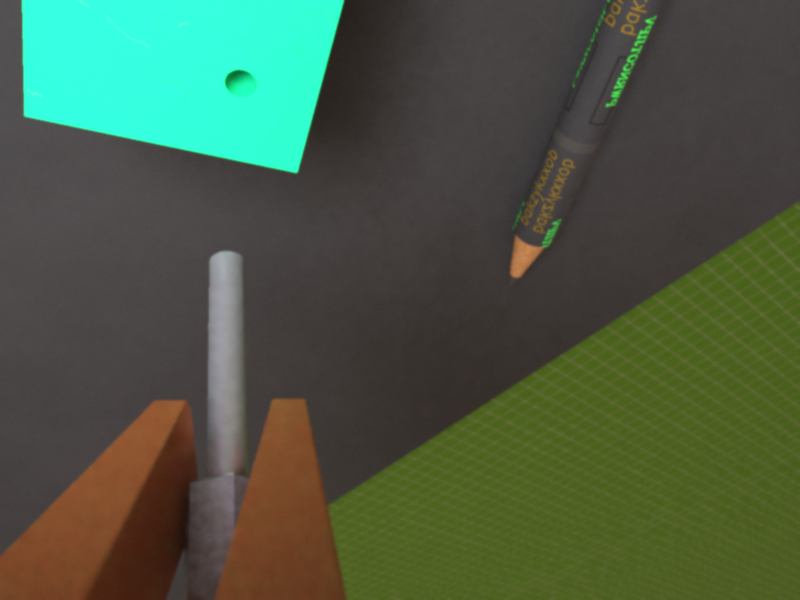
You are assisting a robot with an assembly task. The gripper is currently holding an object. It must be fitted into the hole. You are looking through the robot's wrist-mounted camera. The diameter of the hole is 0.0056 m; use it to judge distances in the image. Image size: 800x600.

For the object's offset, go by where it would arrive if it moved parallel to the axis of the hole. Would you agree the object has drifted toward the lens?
No

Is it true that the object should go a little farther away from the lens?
No

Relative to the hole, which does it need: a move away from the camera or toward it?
toward

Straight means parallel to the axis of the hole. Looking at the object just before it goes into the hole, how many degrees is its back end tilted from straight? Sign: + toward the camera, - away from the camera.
-8°

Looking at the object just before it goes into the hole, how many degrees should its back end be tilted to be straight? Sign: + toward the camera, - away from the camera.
+8°

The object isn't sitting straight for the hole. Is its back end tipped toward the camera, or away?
Away

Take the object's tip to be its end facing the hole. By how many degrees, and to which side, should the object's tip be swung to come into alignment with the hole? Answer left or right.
6 degrees, right

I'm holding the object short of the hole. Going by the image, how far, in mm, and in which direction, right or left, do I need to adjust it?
2.0 mm, left

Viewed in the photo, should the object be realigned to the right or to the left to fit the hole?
Left
